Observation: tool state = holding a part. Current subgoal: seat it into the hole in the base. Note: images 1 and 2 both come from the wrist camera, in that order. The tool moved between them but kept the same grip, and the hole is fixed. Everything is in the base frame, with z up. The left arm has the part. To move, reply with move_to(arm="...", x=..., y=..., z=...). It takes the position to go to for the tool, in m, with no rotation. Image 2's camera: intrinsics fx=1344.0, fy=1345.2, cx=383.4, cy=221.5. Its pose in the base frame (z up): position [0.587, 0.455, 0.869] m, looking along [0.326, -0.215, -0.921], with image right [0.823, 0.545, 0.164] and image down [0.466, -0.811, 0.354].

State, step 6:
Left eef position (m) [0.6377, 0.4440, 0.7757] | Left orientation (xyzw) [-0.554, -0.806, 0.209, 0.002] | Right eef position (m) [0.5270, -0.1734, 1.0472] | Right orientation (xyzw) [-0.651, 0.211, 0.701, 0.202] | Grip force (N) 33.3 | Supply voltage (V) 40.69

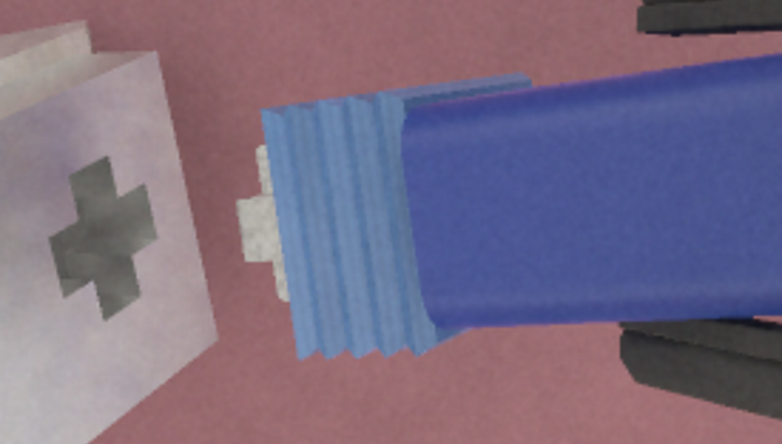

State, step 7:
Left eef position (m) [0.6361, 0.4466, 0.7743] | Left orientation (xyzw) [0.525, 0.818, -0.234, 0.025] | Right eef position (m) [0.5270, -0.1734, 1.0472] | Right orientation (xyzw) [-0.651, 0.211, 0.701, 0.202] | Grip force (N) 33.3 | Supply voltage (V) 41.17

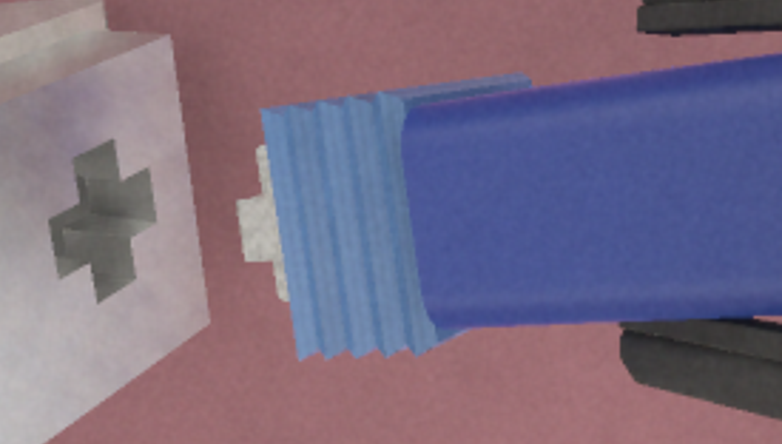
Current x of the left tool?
0.6361

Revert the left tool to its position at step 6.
move_to(arm="left", x=0.6377, y=0.4440, z=0.7757)
